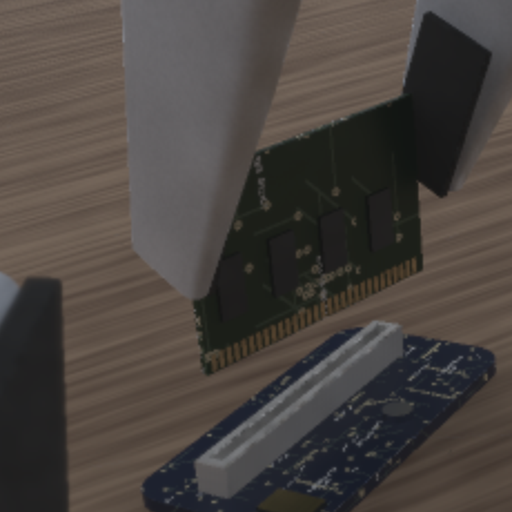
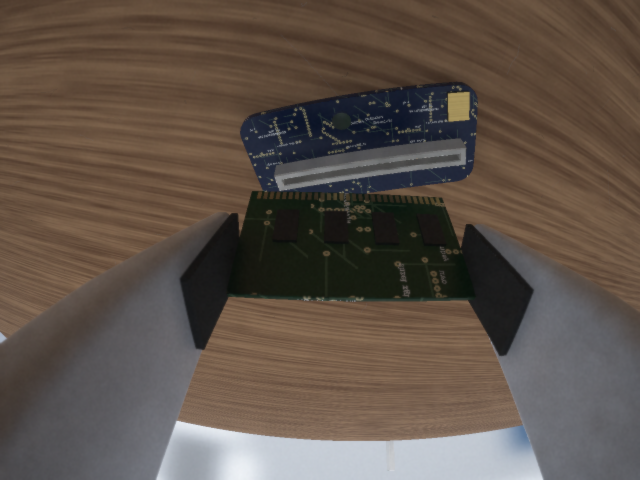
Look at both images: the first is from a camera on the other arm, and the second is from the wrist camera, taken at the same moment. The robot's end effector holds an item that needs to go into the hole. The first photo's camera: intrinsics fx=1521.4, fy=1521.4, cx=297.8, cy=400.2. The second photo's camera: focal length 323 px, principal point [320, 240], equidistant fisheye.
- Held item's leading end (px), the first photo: [319, 319]
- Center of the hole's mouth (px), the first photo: [305, 387]
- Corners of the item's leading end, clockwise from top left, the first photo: [206, 372], [414, 270], [420, 272], [212, 374]
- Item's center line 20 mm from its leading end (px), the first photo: [310, 229]
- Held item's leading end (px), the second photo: [349, 194]
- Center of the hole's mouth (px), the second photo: [371, 168]
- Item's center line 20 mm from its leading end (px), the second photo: [352, 240]
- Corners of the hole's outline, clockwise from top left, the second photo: [282, 180], [460, 154], [459, 160], [284, 185]
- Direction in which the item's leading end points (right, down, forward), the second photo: [0.02, -0.73, 0.68]
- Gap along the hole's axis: 11.4 mm
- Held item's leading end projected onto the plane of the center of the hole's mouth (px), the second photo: [347, 174]
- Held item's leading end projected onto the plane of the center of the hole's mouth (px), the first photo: [324, 368]

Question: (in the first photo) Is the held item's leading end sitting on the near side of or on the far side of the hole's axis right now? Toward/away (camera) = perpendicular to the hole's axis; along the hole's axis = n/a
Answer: Far side

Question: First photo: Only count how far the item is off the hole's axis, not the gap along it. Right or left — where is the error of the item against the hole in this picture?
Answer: Right

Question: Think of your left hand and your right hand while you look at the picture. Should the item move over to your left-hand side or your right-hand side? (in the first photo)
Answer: It should move over to the left-hand side.

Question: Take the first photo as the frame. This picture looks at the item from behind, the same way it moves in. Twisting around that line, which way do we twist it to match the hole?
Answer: Counterclockwise.

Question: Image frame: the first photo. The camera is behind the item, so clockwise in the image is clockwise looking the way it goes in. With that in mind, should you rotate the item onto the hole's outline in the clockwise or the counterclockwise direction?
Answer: Rotate it in the counterclockwise direction.
